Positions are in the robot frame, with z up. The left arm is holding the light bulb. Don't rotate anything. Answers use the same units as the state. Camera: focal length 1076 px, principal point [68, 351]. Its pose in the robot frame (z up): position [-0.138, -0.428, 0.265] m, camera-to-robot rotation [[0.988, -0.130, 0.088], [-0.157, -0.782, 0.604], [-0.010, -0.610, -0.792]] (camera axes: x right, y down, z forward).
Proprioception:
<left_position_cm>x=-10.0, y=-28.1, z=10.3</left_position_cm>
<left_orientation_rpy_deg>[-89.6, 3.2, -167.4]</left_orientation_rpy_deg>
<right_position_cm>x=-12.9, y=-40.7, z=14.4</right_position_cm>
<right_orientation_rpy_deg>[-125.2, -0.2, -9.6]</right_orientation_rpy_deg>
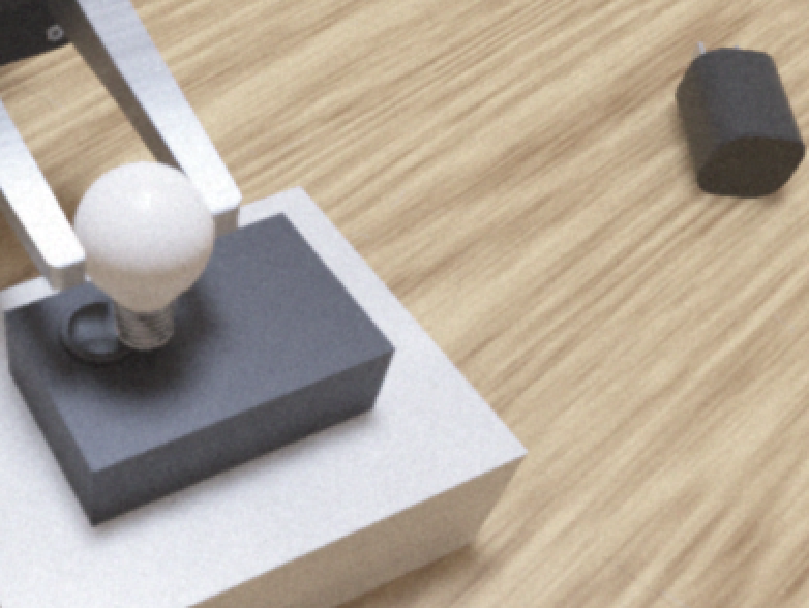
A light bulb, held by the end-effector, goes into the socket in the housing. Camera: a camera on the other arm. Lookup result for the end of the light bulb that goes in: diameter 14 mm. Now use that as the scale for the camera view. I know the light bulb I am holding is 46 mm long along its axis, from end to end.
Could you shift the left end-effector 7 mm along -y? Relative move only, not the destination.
x=0.0, y=-0.7, z=0.0
